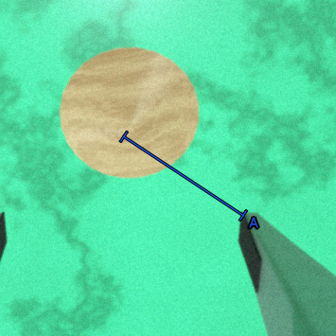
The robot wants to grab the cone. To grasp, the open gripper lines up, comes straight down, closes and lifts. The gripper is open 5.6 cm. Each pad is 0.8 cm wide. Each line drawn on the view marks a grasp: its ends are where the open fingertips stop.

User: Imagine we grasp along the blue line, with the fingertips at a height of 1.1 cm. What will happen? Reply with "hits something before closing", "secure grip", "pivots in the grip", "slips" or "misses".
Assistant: hits something before closing
